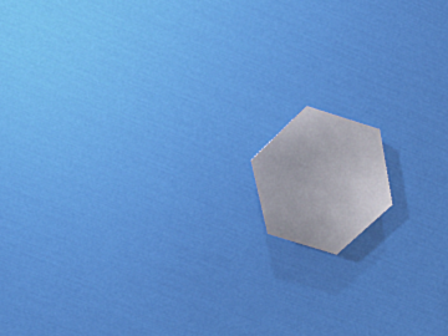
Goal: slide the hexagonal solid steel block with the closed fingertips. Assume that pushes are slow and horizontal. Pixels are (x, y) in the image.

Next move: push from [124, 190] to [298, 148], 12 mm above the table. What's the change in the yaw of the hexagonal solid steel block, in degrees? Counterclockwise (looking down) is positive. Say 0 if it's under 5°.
-30
